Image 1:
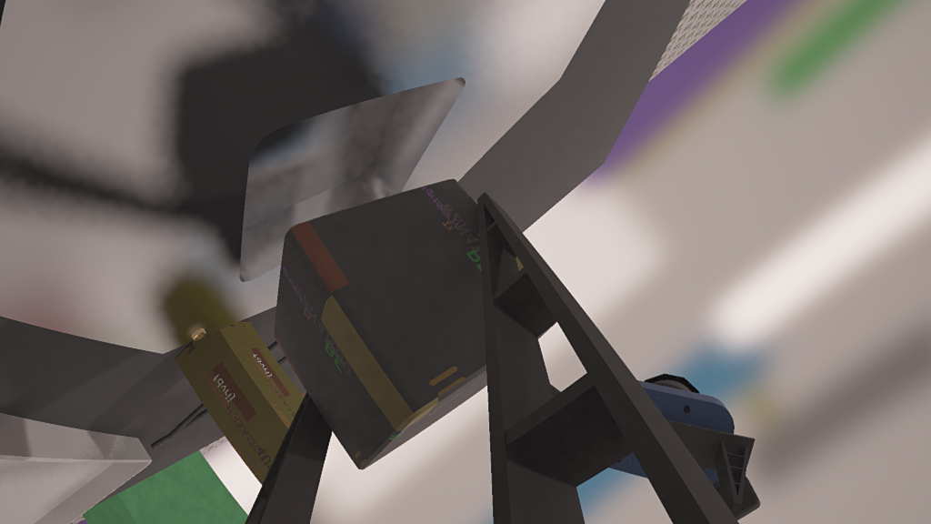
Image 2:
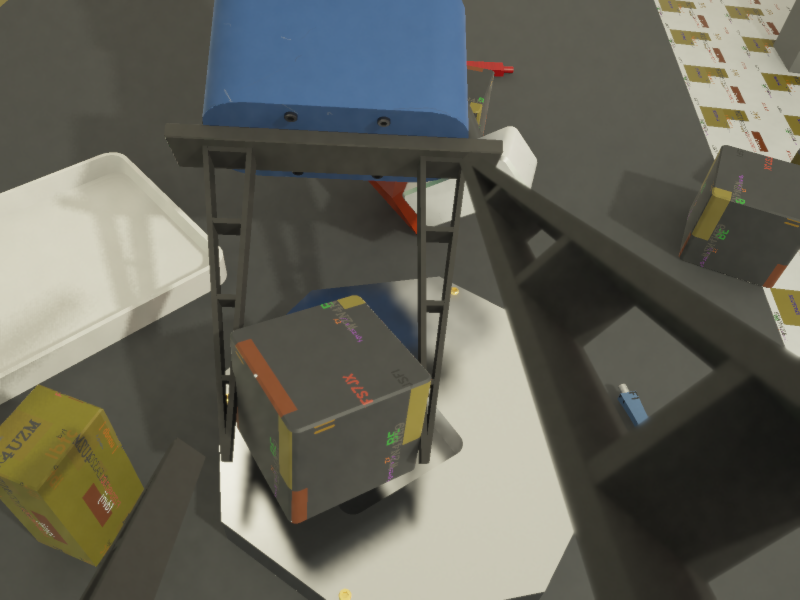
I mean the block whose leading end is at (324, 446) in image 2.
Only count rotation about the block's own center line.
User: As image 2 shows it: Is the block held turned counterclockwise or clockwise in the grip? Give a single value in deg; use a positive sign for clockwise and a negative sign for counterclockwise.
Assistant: -30
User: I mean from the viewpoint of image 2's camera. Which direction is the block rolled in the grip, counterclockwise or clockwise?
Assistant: counterclockwise
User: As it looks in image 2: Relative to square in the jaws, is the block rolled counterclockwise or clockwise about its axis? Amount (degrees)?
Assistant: 30° counterclockwise
